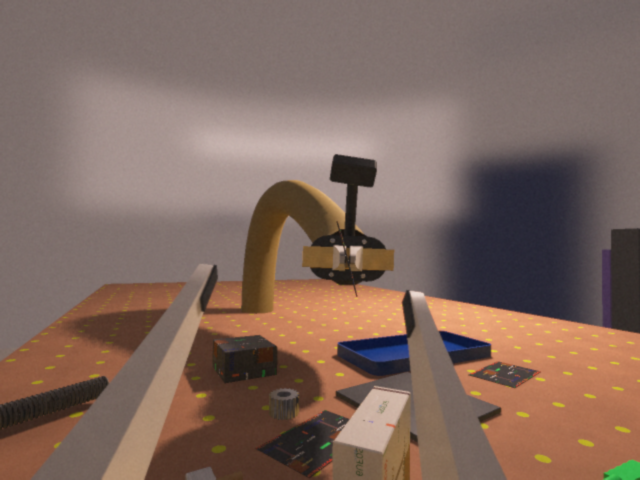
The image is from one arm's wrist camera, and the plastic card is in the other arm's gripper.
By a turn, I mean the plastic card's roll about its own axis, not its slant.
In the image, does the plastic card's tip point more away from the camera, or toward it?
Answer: toward
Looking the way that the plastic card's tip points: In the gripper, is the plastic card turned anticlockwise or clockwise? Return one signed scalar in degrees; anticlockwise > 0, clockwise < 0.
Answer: -16.9
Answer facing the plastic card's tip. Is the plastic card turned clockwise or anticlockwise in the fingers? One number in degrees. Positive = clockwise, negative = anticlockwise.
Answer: -16.9
